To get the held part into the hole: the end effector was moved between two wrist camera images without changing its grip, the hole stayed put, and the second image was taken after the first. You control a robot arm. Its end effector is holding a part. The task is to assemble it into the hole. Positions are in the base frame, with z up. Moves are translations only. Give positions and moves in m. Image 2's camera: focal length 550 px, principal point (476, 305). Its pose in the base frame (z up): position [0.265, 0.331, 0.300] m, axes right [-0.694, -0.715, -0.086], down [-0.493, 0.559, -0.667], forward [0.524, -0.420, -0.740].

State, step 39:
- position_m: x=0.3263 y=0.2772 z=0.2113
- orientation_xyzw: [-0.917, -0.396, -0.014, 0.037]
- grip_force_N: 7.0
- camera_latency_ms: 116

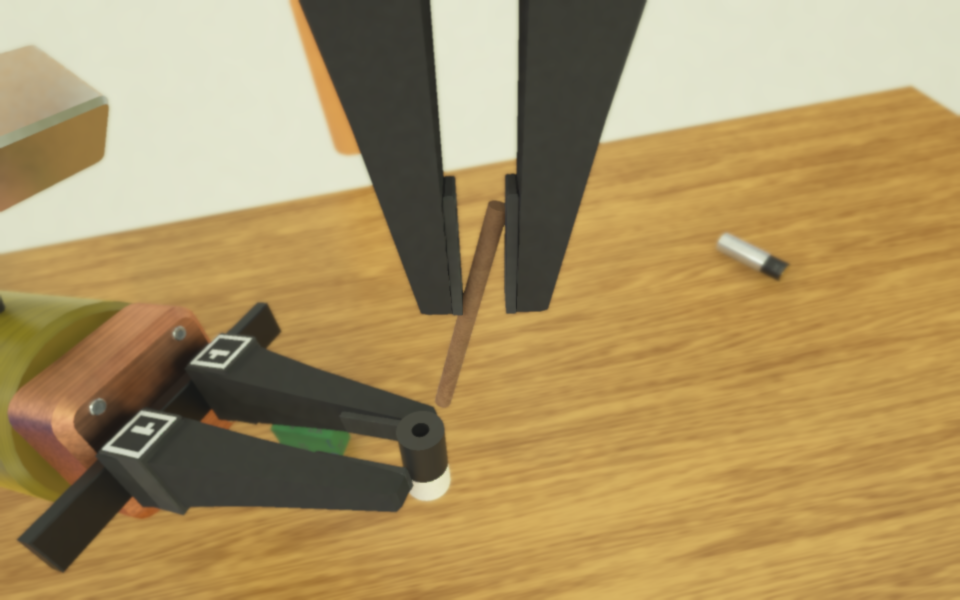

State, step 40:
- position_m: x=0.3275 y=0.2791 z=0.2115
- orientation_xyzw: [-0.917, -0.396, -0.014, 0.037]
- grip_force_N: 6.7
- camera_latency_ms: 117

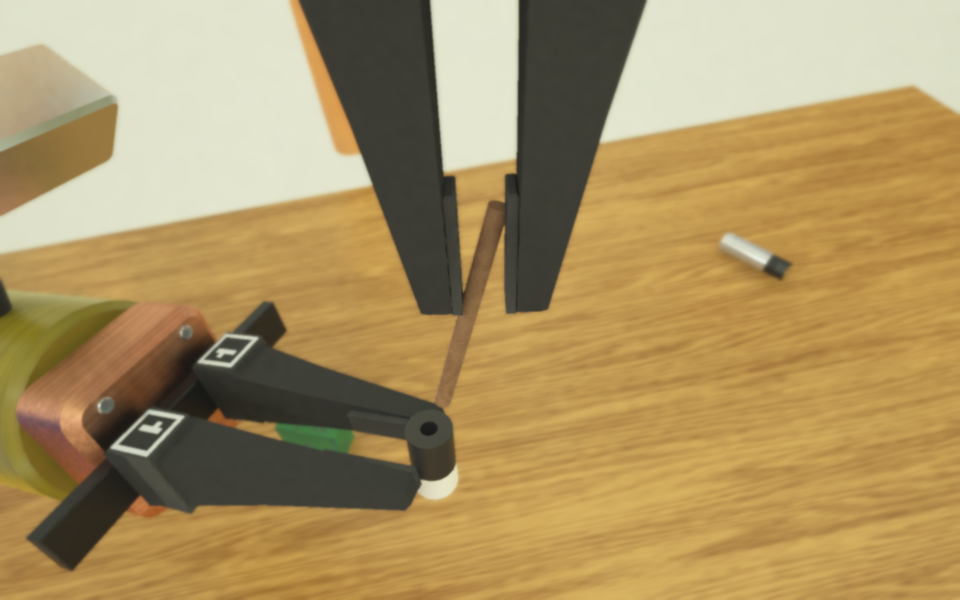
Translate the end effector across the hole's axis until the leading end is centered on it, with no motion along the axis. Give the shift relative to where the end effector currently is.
x=0.0033 y=0.0031 z=0.0002
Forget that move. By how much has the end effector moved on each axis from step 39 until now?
x=0.0012 y=0.0019 z=0.0002
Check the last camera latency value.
117 ms
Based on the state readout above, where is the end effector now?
x=0.3275 y=0.2791 z=0.2115
